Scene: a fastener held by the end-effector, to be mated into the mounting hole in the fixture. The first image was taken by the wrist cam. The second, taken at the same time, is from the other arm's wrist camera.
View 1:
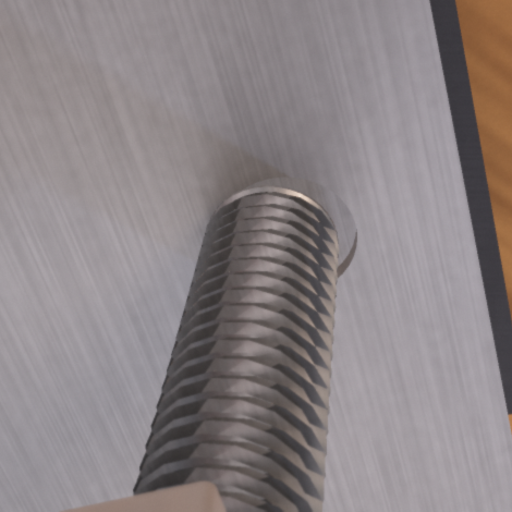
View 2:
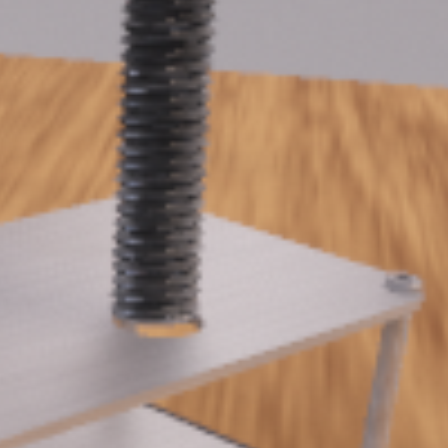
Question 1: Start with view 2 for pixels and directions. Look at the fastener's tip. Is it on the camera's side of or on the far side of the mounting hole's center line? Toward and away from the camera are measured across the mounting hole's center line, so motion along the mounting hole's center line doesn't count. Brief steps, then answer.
View 2: tip at [154, 313], mounting hole at [157, 320]
View 1: tip at [272, 240], mounting hole at [286, 239]
Let g be the gap along the axis, d the offset away from view 2's camera, and s the offset to the right in view 2
s ≈ -0.7 mm
In view 2 it looks 1.1 mm out along the axis: 0.94 g + 0.35 d = 1.1
In view 1 it looks -1.6 mm across the axis (right is positive): -0.83 d + 0.56 s = -1.6
Solving: g = 0.6 mm, d = 1.5 mm
So: Far side
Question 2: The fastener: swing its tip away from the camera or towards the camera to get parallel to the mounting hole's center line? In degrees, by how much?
Away, 3 deg
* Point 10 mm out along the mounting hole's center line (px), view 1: [285, 288]
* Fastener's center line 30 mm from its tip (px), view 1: [242, 419]
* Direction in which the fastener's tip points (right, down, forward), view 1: [0.16, -0.52, 0.84]
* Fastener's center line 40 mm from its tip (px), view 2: [165, 83]
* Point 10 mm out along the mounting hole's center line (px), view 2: [163, 266]
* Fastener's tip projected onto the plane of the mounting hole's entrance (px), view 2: [154, 317]
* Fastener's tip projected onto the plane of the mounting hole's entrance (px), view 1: [272, 237]
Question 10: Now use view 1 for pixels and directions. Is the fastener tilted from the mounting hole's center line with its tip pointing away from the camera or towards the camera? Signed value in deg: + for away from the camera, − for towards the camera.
-1
